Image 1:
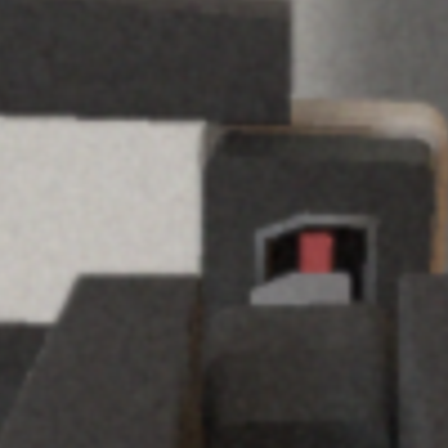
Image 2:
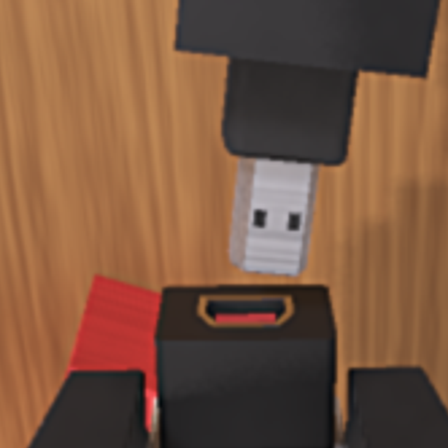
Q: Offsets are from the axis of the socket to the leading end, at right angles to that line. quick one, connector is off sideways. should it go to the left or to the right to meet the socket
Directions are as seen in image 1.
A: to the right

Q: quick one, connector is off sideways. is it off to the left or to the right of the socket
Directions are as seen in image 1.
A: to the left

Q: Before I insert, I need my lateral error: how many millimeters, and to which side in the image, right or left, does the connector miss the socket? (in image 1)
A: 0.9 mm, left

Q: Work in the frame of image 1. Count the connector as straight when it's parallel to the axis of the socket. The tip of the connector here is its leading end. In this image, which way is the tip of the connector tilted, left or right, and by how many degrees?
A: Left, 2.5 degrees

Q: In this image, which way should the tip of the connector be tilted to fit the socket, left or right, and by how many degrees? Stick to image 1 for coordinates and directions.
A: Right, 2.5 degrees

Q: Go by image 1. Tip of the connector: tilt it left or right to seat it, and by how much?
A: Right by 2.5°

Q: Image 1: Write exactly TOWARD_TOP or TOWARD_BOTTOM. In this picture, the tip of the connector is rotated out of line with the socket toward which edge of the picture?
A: TOWARD_TOP

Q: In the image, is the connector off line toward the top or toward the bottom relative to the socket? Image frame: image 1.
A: Toward the bottom
